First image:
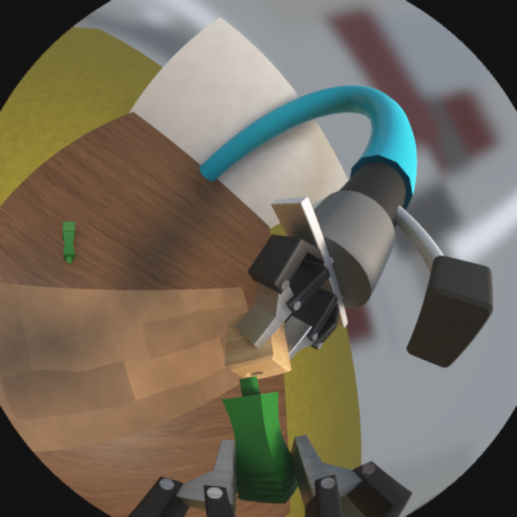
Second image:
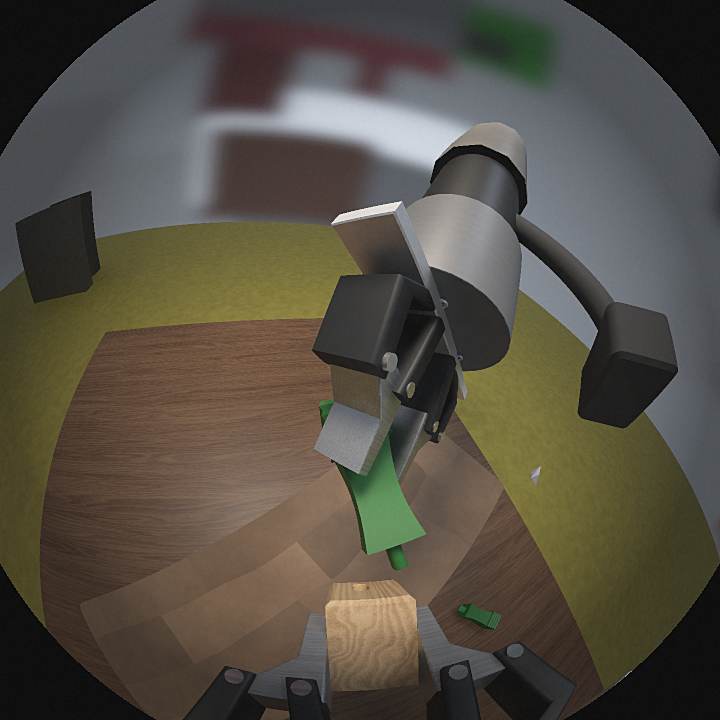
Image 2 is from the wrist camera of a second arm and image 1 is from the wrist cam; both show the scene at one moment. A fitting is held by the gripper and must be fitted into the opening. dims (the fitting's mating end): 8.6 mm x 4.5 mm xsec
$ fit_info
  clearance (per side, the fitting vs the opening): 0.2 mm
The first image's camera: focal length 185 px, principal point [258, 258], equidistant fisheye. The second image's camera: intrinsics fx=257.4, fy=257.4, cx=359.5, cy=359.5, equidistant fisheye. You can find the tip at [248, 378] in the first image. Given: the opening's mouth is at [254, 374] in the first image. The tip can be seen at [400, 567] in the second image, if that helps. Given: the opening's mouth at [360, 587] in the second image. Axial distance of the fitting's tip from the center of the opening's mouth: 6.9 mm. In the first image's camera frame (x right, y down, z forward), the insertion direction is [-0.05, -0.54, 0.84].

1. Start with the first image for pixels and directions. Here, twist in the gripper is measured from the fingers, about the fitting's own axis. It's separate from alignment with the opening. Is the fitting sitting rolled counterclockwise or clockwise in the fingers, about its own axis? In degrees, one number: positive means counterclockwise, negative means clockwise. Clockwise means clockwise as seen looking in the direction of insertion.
30
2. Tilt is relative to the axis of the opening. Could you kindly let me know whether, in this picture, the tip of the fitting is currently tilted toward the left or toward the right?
The tip is tilted toward the left.
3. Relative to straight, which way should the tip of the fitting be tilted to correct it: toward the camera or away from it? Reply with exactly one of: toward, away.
away
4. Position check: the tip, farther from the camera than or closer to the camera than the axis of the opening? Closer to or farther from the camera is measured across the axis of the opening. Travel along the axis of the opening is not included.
Closer
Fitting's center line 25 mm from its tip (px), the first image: [257, 429]
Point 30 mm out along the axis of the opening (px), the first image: [257, 428]
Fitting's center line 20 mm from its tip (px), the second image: [380, 513]
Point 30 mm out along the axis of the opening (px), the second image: [356, 504]
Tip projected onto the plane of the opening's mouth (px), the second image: [401, 585]
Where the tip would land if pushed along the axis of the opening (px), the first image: [247, 365]
